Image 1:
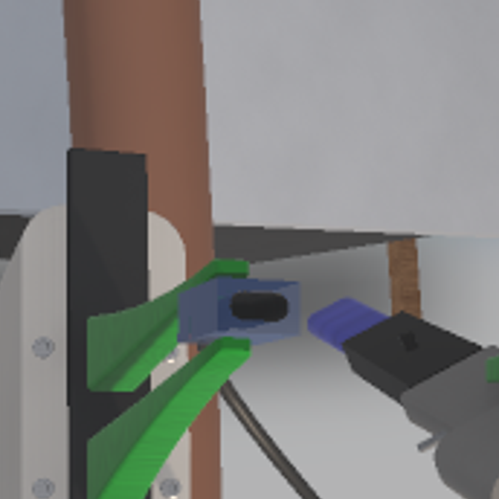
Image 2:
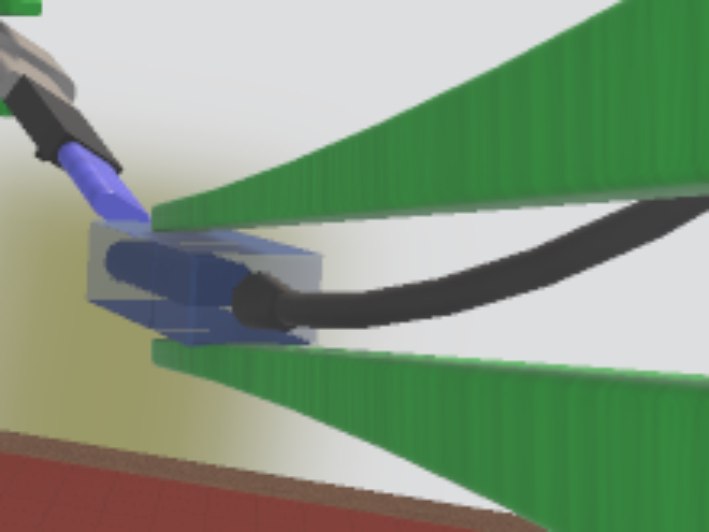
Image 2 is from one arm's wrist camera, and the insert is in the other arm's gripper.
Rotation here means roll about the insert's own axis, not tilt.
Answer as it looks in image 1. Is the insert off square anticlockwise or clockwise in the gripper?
Anticlockwise
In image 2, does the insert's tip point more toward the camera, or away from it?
Toward
